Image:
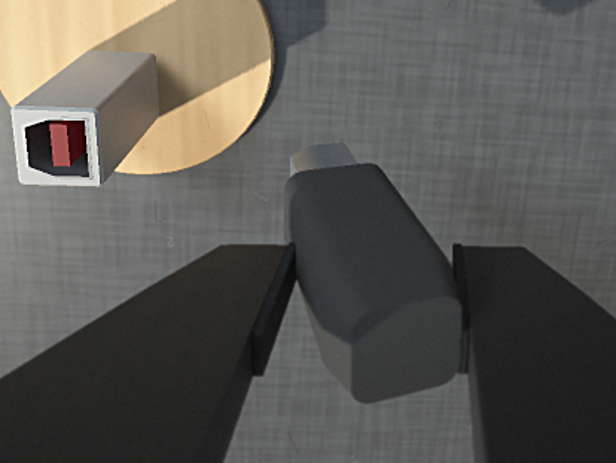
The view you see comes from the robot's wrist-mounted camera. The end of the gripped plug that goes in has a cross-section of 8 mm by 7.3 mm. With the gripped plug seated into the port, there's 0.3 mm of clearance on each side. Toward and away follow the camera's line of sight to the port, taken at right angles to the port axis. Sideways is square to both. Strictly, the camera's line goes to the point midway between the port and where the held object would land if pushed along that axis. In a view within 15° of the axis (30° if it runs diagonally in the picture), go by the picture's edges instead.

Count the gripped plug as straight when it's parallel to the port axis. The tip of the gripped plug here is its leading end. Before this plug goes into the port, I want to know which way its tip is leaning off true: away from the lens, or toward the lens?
Away from the lens
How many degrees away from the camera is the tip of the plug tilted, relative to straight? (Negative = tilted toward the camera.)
16°
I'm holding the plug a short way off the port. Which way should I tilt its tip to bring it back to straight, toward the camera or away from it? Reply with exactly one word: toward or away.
toward
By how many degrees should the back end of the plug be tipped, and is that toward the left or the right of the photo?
11°, toward the left.
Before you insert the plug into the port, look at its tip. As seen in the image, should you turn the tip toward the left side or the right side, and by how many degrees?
The right side, 11 degrees
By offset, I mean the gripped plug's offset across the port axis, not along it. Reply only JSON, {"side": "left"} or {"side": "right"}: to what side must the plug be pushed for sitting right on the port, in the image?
{"side": "left"}
